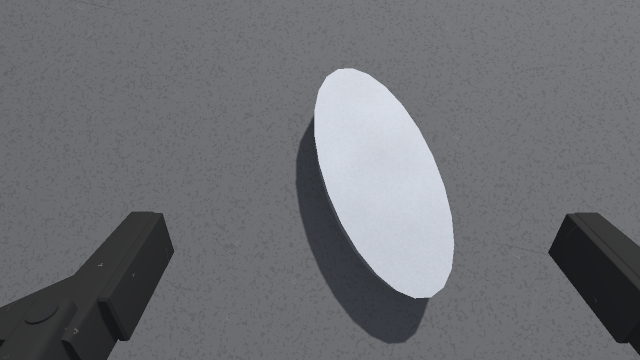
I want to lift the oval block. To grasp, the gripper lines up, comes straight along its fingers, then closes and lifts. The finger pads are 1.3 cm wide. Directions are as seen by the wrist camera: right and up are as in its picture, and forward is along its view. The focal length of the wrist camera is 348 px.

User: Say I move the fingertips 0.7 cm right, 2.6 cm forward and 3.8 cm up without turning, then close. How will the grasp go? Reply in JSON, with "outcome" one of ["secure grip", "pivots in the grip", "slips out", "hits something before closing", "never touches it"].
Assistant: {"outcome": "never touches it"}

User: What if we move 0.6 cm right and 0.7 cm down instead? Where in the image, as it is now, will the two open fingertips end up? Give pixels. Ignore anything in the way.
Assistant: [193, 258] and [580, 260]

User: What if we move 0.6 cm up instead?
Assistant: [171, 208] and [557, 208]

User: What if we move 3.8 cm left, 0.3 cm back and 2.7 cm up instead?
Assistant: [13, 125] and [410, 125]

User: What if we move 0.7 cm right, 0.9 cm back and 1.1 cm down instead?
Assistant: [184, 286] and [613, 288]
